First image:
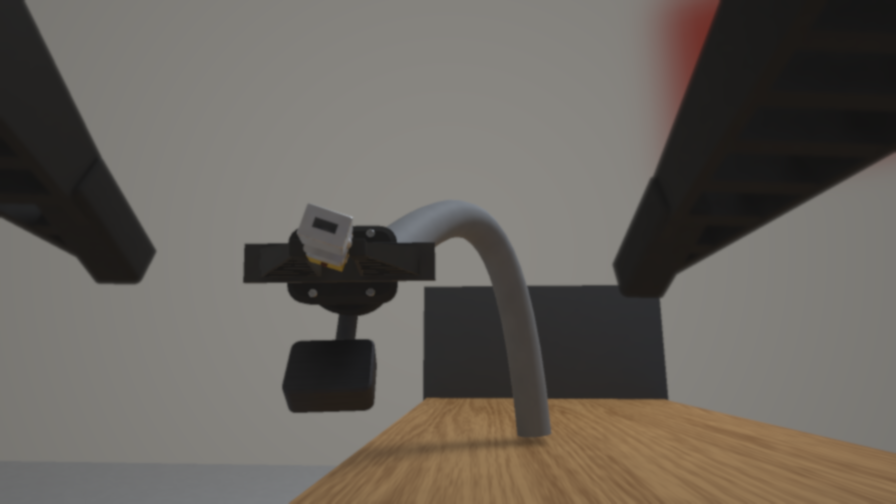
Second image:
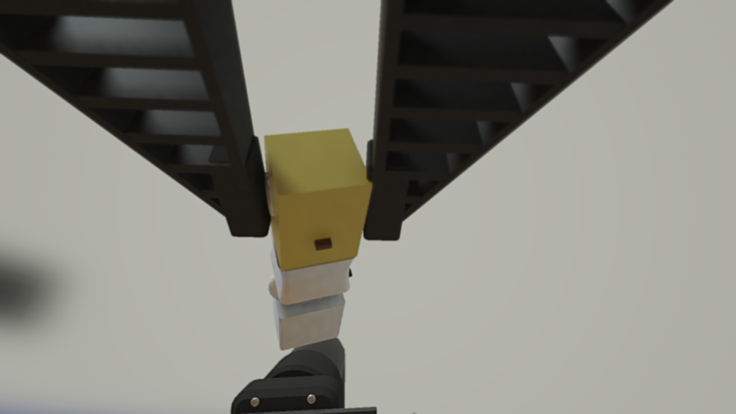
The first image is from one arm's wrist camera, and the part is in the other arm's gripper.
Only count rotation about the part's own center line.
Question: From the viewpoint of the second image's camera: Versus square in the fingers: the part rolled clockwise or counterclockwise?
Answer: Counterclockwise

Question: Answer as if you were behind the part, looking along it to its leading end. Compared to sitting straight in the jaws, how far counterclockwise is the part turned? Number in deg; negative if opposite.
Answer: +18.0

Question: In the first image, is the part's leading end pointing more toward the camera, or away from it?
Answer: Toward

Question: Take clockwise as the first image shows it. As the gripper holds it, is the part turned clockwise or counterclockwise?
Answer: Clockwise

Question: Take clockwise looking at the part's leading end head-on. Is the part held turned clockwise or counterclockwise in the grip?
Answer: Clockwise
